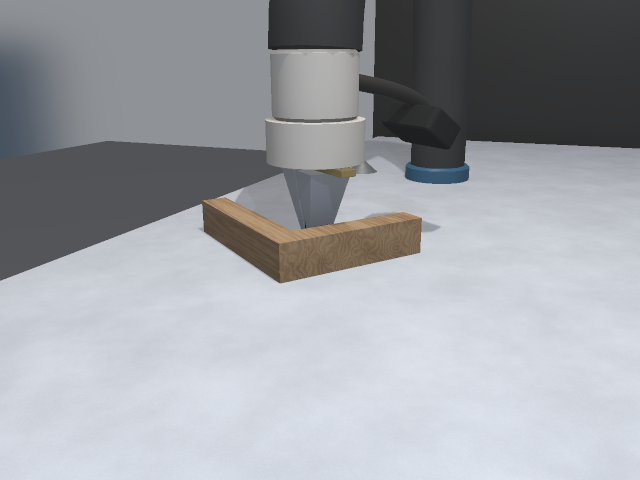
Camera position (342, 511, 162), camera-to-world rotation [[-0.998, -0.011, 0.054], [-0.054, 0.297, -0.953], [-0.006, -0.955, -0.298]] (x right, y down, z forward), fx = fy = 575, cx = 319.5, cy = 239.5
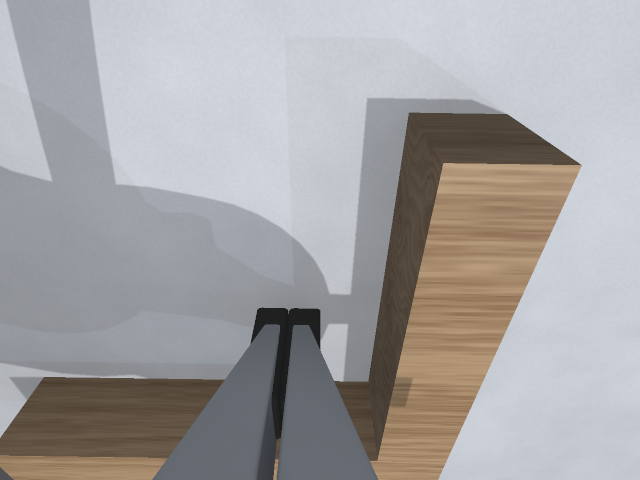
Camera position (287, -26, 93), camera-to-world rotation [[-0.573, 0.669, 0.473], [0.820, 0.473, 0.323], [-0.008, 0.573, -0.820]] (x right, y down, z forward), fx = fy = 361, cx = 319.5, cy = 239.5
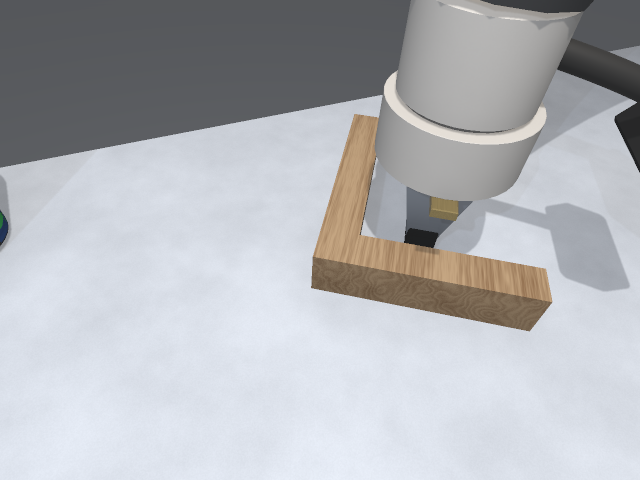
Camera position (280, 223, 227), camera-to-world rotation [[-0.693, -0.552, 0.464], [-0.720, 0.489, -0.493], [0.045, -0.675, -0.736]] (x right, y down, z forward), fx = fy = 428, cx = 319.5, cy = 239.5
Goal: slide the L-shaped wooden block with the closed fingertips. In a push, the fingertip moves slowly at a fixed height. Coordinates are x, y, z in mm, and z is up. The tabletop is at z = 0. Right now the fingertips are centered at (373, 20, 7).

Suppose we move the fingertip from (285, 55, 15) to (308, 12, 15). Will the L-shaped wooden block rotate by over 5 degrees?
Yes
